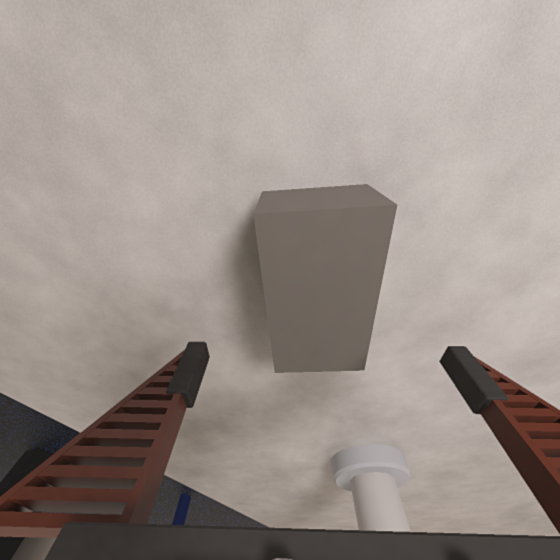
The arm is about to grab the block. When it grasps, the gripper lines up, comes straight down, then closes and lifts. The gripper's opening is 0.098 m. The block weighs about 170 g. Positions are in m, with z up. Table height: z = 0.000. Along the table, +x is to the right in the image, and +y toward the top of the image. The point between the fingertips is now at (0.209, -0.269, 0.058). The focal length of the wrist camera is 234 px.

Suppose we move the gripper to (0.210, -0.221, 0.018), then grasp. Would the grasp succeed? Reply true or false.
true

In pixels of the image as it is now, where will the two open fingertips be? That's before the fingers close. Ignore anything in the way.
(216, 207) and (434, 209)

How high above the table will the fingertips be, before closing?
0.018 m

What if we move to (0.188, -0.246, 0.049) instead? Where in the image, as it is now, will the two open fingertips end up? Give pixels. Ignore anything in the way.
(152, 292) and (399, 295)

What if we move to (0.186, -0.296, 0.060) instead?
(169, 390) and (373, 394)

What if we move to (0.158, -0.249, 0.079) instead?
(12, 356) and (335, 362)
